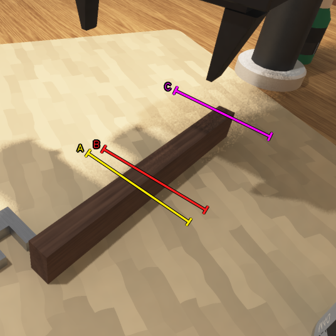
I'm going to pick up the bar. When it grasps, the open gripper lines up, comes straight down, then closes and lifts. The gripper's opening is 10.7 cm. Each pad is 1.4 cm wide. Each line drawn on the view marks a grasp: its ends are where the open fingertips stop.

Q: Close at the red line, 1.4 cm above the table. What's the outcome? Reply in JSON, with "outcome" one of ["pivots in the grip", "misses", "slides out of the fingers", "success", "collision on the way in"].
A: {"outcome": "success"}
